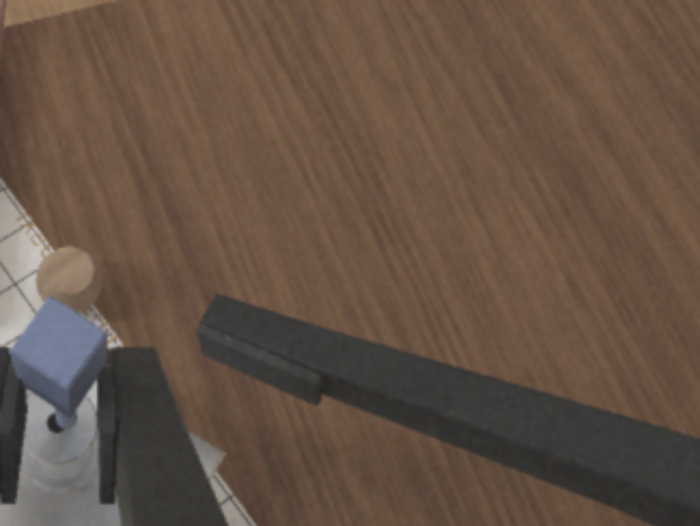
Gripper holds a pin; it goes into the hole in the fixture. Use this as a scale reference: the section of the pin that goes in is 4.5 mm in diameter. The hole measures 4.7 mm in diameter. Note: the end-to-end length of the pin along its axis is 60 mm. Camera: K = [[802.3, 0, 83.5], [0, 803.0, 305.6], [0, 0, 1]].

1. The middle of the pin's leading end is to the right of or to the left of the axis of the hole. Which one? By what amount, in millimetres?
Right, 2.2 mm

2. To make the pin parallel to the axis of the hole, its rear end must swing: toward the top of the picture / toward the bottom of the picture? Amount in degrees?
0°
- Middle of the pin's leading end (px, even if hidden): (66, 419)
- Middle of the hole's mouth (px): (57, 422)
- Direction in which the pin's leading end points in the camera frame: [0.00, 0.33, 0.95]
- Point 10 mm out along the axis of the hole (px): (55, 413)
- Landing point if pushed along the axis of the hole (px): (67, 421)
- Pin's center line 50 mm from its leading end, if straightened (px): (62, 358)
